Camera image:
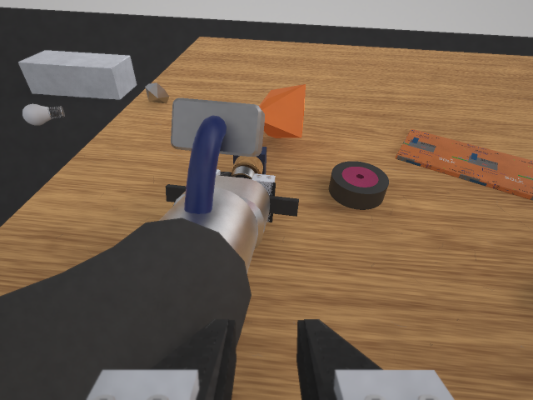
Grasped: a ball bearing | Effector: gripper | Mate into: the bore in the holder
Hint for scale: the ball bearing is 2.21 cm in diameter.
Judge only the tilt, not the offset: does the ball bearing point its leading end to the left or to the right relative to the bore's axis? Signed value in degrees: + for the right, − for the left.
0
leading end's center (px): [244, 176]
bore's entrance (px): [246, 174]
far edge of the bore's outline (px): [243, 183]
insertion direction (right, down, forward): [0.13, -0.63, 0.76]
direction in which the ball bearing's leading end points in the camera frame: [0.13, -0.63, 0.76]
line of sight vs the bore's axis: 37 deg
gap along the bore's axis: 0.3 cm
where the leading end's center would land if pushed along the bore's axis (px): [245, 174]
